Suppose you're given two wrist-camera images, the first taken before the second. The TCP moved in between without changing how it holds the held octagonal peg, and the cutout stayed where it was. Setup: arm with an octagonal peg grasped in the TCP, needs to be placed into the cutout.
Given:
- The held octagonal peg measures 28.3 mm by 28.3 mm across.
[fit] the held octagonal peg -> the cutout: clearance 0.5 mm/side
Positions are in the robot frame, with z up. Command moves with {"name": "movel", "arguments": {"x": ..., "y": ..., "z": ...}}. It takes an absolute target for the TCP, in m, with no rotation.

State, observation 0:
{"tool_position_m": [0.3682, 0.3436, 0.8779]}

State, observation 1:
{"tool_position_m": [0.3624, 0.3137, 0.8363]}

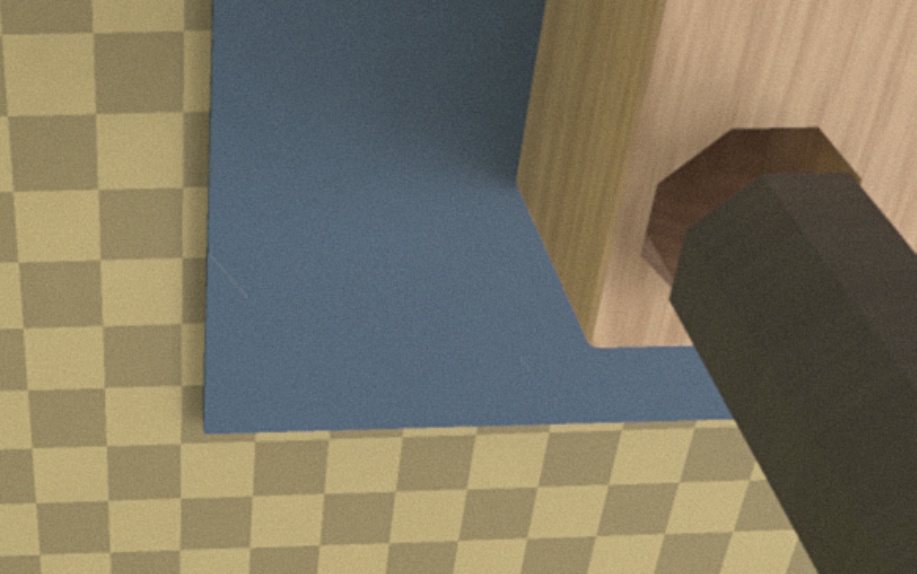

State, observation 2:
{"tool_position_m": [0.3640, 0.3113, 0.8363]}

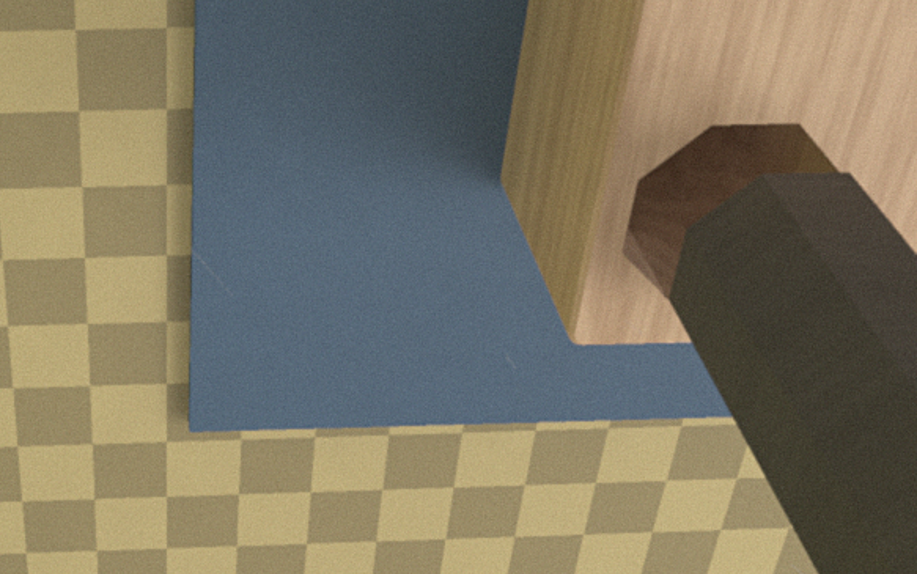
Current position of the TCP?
[0.3640, 0.3113, 0.8363]
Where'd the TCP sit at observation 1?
[0.3624, 0.3137, 0.8363]
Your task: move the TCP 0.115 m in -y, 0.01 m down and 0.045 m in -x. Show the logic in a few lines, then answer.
Now at [0.3640, 0.3113, 0.8363]
Move by [-0.0450, -0.1150, -0.0100]
x: 0.3640 - 0.0450 = 0.3190
y: 0.3113 - 0.1150 = 0.1963
z: 0.8363 - 0.0100 = 0.8263
Answer: {"name": "movel", "arguments": {"x": 0.3190, "y": 0.1963, "z": 0.8263}}
